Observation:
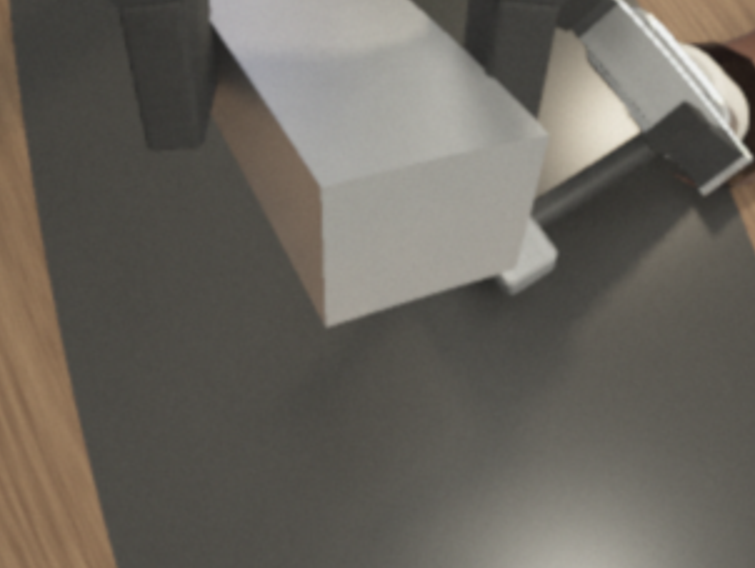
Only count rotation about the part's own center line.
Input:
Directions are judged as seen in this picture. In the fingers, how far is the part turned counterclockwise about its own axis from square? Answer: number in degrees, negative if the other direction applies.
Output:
23
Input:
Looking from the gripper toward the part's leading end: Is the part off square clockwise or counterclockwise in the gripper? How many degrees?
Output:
counterclockwise, 23 degrees
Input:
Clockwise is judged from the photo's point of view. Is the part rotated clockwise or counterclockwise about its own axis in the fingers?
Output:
counterclockwise
